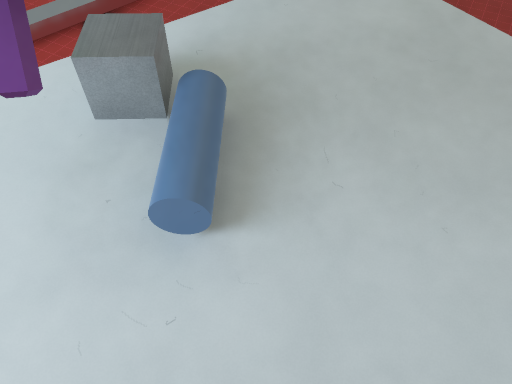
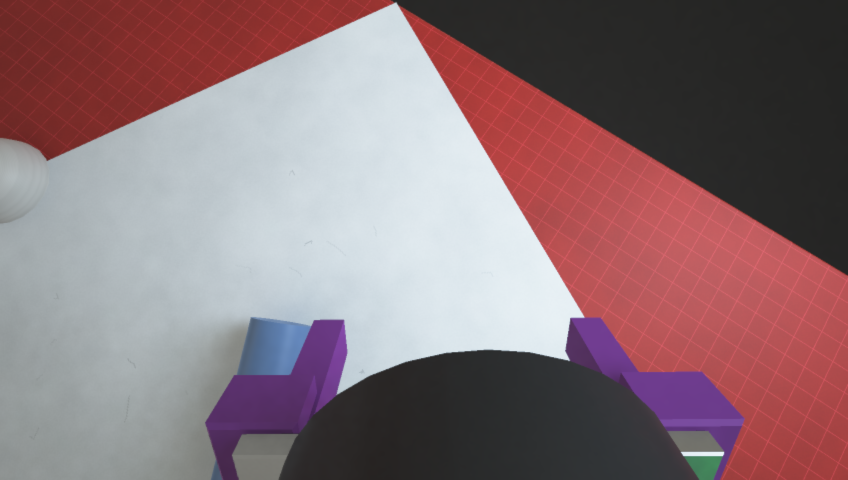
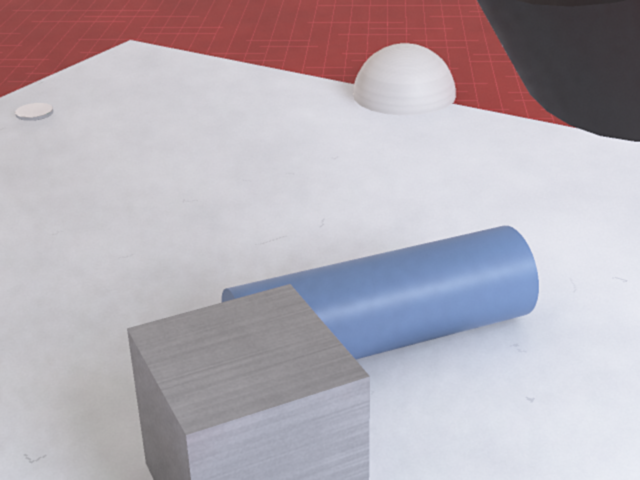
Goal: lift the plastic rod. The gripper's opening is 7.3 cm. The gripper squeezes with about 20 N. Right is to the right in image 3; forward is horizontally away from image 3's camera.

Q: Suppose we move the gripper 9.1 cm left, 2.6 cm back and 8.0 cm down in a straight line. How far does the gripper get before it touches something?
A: About 9.1 cm
